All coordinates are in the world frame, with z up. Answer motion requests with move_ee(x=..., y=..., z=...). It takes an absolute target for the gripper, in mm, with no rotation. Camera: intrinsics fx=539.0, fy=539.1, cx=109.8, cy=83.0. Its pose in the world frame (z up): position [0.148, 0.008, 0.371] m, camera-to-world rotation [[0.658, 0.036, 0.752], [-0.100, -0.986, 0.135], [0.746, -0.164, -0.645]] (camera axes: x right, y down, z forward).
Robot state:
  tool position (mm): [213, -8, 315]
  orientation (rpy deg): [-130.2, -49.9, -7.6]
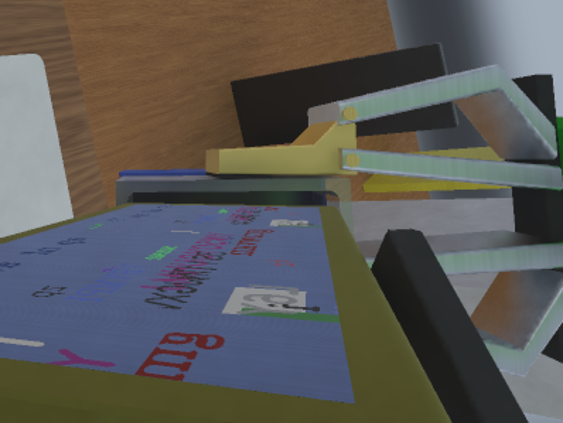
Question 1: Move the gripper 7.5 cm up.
move_ee(x=213, y=-8, z=390)

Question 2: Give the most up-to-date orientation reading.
[-130.2, -49.9, -7.6]

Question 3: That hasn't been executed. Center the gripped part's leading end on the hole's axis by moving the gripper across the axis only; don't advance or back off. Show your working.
Now at [213, -8, 315]
Move by [2, 2, 3]
x: 213 + 2 = 215
y: -8 + 2 = -6
z: 315 + 3 = 318
=> move_ee(x=215, y=-6, z=318)
